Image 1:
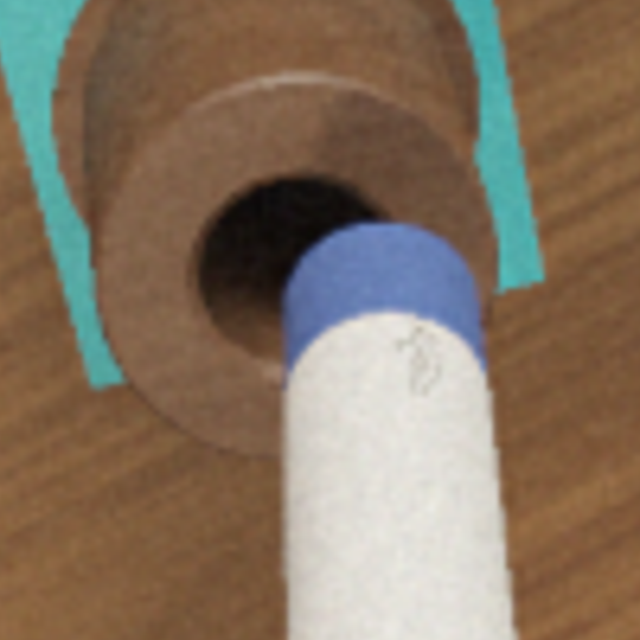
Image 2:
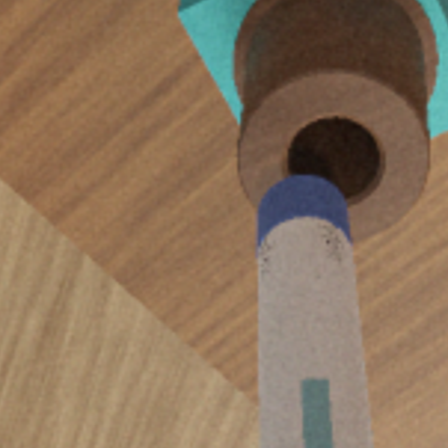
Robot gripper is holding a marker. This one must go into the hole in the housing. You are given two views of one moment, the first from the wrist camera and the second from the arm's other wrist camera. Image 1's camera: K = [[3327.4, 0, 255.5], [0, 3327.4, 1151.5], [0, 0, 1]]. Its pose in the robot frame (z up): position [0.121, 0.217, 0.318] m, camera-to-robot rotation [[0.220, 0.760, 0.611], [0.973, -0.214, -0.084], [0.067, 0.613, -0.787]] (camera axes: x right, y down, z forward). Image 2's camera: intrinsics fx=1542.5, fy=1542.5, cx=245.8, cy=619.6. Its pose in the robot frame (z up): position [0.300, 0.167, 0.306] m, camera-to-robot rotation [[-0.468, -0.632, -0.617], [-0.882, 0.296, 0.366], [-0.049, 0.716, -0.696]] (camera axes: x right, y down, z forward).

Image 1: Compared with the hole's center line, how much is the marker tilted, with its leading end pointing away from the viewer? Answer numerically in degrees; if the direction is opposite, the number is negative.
-3
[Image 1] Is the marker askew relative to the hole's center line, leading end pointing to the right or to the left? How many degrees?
right, 4°
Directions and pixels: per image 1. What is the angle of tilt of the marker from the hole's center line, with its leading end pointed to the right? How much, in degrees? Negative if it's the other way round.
+4
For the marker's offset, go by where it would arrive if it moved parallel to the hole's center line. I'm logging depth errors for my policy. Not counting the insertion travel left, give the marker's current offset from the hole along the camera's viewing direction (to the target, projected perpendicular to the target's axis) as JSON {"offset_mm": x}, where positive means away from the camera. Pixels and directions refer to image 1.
{"offset_mm": -0.7}
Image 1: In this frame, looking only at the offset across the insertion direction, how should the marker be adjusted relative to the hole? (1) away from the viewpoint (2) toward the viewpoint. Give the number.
1
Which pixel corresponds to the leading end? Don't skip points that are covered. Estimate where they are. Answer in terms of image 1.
[380, 306]
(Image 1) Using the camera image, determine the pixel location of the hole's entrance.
[297, 278]
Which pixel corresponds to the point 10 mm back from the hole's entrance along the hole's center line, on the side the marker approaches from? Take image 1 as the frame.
[309, 345]
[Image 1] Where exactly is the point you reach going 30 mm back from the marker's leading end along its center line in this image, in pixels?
[396, 569]
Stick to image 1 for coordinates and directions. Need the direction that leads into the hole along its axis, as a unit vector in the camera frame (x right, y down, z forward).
[-0.07, -0.61, 0.79]
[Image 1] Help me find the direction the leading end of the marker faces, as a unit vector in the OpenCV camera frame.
[0.00, -0.66, 0.75]
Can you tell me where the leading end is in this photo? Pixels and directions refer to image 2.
[302, 214]
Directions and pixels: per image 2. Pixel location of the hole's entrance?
[333, 162]
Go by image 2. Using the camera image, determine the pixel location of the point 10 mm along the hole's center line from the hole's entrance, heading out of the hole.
[332, 202]
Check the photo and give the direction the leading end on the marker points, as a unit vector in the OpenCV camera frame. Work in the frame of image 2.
[0.00, -0.66, 0.75]
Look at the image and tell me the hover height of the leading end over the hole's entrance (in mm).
8.4 mm
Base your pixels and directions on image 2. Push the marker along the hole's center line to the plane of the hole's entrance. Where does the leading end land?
[303, 180]
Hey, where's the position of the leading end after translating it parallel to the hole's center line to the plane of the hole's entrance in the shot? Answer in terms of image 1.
[367, 250]
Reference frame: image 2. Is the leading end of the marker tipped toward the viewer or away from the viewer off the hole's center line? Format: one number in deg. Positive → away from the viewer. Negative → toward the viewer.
+4
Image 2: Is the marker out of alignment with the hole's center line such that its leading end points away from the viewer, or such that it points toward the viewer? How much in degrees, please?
away, 4°
